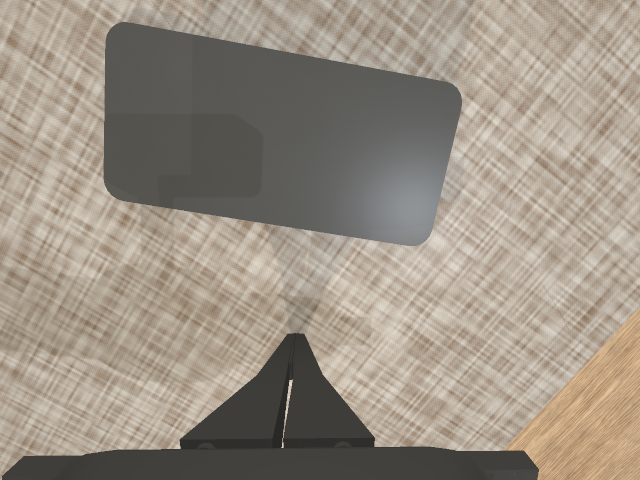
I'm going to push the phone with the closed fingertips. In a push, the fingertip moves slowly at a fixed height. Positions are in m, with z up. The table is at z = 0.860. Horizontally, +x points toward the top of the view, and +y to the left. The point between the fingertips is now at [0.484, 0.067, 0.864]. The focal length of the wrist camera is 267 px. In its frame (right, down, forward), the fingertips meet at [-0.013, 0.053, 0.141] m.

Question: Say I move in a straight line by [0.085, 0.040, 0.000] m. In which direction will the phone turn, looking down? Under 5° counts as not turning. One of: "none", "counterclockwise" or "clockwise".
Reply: clockwise

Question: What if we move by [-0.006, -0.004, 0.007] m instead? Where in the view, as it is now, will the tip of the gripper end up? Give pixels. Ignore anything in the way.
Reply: [303, 358]

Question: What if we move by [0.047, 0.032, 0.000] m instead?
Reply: [230, 254]

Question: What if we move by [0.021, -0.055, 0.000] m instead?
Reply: [401, 301]

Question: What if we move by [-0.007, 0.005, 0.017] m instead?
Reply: [283, 374]
